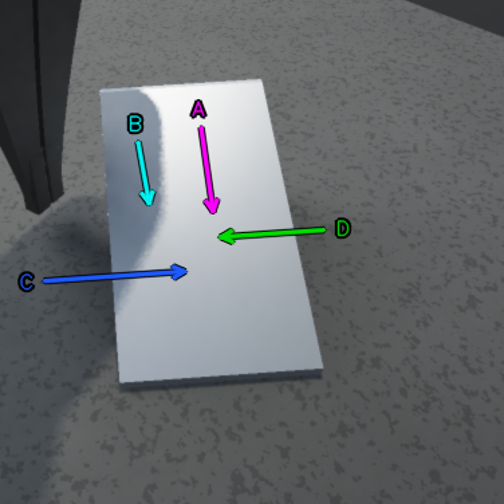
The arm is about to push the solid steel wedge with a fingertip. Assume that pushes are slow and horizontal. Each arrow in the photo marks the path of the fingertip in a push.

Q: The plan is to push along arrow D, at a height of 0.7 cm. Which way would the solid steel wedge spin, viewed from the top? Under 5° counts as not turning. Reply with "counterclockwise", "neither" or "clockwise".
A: clockwise
